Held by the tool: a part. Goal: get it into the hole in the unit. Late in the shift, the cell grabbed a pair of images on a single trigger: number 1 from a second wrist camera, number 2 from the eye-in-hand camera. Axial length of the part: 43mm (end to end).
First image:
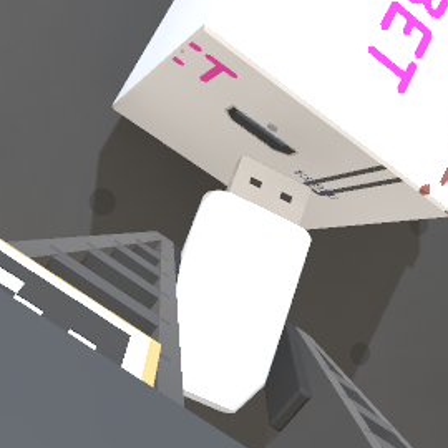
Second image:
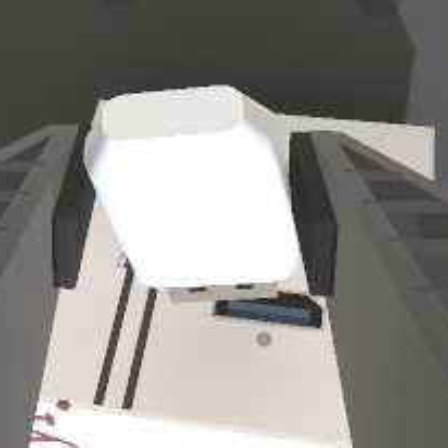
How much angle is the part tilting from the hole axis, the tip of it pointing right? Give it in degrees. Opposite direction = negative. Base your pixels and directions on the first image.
-7
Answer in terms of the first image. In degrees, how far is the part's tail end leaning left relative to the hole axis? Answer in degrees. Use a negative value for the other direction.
-7
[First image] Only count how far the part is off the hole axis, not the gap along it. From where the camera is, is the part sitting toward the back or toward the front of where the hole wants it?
back
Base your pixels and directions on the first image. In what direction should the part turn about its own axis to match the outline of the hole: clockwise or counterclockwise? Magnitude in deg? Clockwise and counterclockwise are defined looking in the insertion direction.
Clockwise, 9 degrees
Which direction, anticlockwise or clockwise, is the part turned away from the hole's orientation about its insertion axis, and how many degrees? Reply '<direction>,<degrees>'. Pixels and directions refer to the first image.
anticlockwise,9
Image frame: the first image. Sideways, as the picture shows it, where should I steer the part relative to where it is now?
Further left
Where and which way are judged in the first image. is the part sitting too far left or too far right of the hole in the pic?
too far right
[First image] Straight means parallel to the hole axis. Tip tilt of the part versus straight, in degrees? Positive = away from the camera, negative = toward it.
+9°
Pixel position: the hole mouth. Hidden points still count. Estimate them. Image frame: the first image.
[259, 132]
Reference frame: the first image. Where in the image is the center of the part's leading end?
[272, 174]
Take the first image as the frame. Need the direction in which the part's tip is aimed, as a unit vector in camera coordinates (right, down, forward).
[0.34, -0.88, 0.33]
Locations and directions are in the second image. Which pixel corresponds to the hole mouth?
[268, 306]
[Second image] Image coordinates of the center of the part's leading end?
[224, 285]
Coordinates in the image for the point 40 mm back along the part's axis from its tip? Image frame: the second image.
[176, 128]
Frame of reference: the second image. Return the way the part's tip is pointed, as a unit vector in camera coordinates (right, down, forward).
[0.20, 0.54, 0.82]
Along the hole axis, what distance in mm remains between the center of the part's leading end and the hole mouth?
6 mm
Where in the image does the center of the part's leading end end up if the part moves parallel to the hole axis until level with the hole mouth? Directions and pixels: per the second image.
[225, 308]
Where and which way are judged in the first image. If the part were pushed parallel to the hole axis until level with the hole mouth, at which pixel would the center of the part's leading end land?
[286, 148]
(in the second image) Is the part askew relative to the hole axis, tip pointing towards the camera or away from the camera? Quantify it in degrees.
Away, 10 degrees
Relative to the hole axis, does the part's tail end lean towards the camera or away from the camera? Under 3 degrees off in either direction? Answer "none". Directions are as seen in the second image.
Towards
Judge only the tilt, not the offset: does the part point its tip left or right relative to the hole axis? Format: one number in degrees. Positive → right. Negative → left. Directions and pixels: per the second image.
5
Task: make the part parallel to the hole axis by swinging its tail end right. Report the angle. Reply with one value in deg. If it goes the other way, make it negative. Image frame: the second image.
5
